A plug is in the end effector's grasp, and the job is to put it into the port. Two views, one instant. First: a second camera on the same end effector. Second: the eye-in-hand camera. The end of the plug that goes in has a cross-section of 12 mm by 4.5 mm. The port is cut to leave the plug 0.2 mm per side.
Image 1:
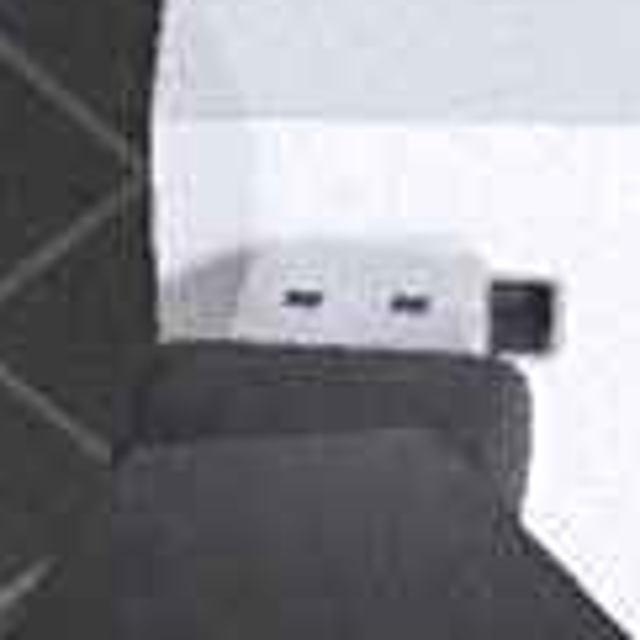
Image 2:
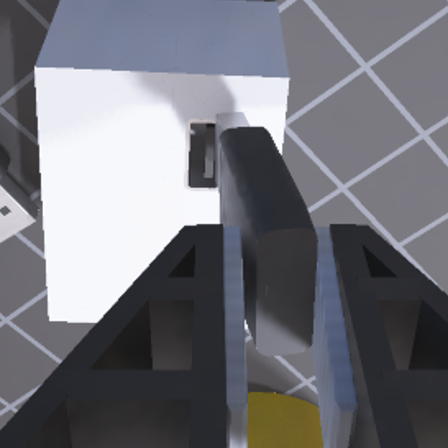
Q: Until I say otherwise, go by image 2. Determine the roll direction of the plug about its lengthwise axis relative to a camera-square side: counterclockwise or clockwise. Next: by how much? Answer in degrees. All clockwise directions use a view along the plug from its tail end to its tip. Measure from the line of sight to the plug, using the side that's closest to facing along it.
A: 19 deg clockwise

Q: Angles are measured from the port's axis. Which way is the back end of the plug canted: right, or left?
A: It's canted right.

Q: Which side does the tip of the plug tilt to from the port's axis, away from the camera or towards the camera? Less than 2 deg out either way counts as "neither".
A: away

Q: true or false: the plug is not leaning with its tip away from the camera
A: false

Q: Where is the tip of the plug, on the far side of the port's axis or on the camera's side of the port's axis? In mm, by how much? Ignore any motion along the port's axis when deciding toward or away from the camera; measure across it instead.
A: 3 mm to the camera's side

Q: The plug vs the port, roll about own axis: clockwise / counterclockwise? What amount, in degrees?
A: 3 deg counterclockwise
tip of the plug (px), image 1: [372, 285]
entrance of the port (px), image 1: [436, 316]
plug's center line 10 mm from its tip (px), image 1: [345, 386]
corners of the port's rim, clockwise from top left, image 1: [319, 277], [557, 281], [552, 354], [318, 349]
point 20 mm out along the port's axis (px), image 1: [445, 581]
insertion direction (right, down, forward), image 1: [0.08, -0.56, 0.82]
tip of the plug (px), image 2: [229, 147]
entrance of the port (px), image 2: [204, 155]
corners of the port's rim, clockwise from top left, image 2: [190, 121], [221, 123], [217, 188], [187, 187]
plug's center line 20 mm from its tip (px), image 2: [254, 211]
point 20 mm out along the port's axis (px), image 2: [202, 235]
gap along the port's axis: 2 mm
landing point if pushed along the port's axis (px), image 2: [229, 138]
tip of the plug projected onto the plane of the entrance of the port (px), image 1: [372, 256]
